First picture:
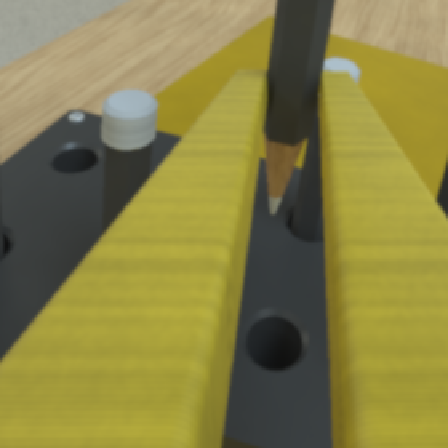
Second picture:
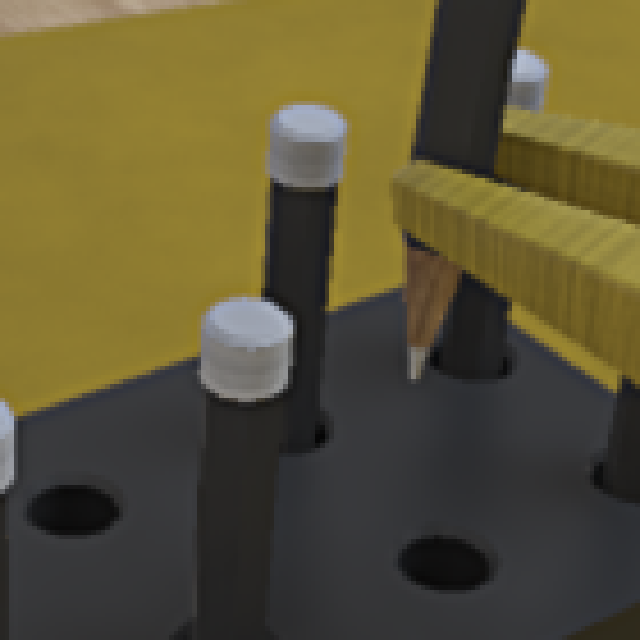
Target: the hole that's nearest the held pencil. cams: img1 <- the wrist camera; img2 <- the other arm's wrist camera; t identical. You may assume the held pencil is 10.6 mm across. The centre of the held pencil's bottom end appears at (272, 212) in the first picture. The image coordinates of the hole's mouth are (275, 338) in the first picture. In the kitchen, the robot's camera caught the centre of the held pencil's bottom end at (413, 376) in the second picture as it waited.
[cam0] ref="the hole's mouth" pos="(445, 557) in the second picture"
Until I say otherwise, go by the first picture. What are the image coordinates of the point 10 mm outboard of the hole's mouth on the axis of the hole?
(281, 305)

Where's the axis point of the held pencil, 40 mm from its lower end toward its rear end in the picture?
(297, 53)

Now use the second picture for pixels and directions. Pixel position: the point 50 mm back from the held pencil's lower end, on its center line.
(474, 38)

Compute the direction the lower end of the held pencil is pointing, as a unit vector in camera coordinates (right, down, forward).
[-0.09, 0.79, 0.60]

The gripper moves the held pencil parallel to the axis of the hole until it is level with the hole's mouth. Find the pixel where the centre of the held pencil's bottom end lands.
(391, 554)

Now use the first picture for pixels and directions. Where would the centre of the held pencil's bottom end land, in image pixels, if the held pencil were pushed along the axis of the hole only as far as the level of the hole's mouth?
(256, 313)

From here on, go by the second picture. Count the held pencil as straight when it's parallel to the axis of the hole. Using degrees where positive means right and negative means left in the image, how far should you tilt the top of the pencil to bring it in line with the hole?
-3°

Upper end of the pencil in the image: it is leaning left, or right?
right

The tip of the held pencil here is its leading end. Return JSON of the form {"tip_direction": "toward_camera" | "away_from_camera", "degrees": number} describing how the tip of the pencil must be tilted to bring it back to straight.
{"tip_direction": "toward_camera", "degrees": 3}

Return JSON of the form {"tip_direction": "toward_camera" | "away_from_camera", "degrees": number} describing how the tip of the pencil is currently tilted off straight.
{"tip_direction": "away_from_camera", "degrees": 3}

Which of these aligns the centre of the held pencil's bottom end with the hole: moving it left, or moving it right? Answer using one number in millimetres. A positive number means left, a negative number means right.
-7.5

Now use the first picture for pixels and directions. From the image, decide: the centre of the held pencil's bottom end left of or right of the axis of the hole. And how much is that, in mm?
left, 5.4 mm
